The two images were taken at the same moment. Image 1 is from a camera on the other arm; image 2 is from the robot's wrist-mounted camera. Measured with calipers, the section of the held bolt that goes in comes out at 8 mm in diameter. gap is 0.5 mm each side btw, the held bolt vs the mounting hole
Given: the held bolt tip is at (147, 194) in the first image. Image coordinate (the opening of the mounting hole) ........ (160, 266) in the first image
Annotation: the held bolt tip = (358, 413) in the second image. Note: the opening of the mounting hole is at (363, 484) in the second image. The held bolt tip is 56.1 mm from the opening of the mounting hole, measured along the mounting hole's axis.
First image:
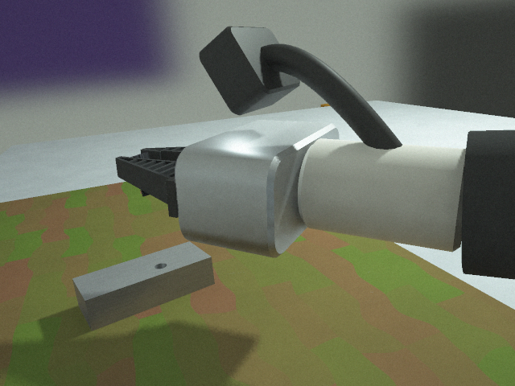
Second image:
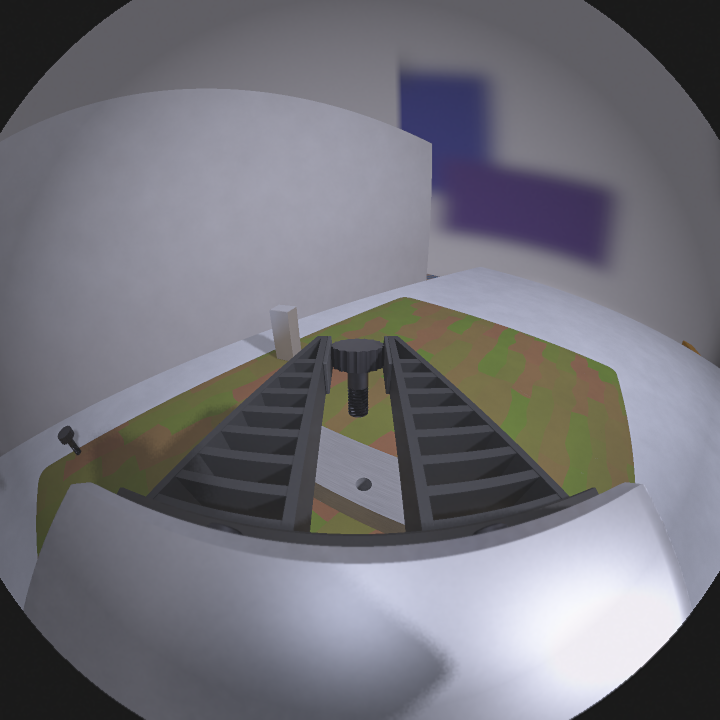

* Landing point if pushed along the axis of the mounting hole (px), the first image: (159, 268)
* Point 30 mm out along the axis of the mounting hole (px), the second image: (364, 451)
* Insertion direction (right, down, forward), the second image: [0.00, 0.86, 0.51]
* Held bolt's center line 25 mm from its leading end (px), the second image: (357, 351)
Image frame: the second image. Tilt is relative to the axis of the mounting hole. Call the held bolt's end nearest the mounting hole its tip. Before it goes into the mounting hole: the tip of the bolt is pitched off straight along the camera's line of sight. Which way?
Toward the lens
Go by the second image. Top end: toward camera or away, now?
away
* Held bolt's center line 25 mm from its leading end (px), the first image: (135, 159)
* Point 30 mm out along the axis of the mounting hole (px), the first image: (154, 228)
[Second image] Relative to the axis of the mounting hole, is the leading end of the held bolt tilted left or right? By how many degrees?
Right, 1°
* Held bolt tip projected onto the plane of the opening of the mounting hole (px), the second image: (358, 487)
